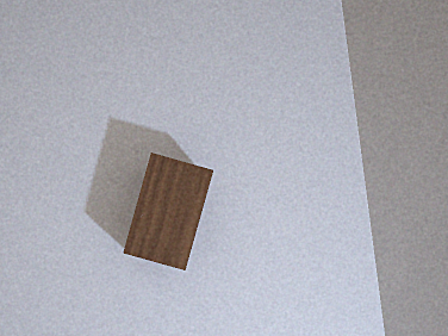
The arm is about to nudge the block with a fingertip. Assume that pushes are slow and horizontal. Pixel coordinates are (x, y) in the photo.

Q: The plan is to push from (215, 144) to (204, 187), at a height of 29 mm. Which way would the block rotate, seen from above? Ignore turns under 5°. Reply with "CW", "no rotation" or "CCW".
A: CW
